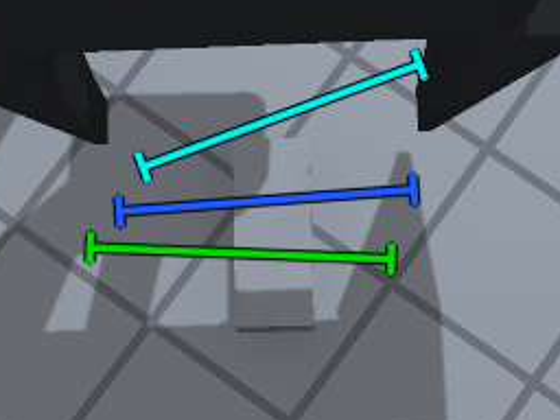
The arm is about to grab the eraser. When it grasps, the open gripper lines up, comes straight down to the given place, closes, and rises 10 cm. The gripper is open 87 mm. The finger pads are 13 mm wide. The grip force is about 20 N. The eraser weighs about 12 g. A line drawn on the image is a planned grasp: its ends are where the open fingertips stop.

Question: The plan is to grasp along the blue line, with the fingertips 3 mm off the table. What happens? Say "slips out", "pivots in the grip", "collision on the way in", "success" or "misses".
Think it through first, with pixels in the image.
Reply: Open fingertips: [119, 211] and [413, 189]
Way in: clear.
The fingers overlap it by 9 mm from their tips.
Width at the pads: 21 mm
Once gripped, the pads press on it head-on.
Weight: about 12 g
Center of mass: [273, 235], 11 mm horizontally from the middle of where it's gripped
The pads can hold that.
Answer: success
